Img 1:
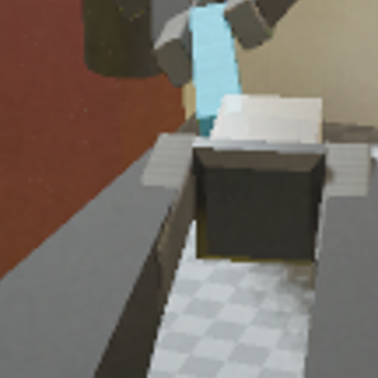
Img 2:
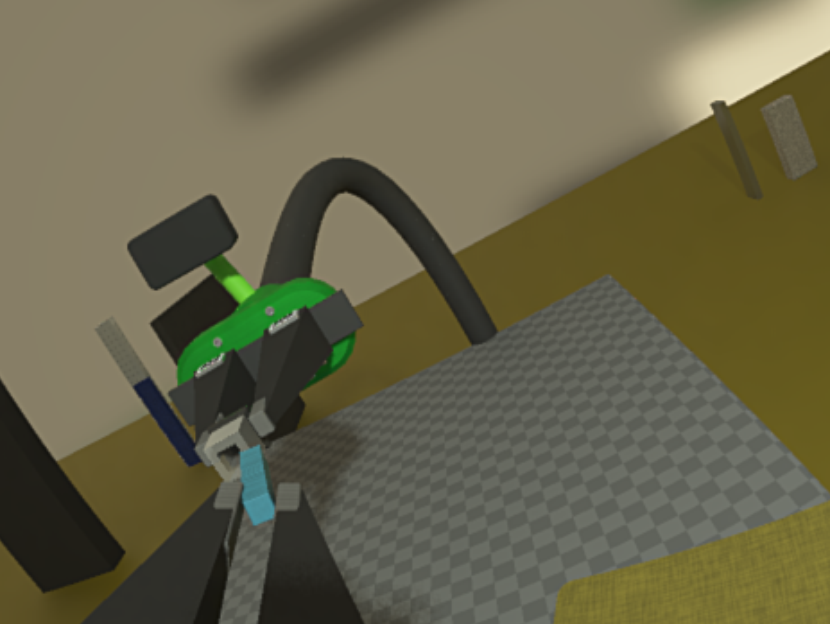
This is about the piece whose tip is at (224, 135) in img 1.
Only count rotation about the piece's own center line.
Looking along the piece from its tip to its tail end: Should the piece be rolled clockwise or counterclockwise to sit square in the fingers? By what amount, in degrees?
22° counterclockwise
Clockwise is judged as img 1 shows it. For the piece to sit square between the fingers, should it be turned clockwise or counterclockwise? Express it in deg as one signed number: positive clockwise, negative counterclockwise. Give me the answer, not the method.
-22
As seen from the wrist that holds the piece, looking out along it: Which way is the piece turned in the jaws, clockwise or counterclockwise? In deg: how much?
22° counterclockwise
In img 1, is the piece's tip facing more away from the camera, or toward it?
Toward
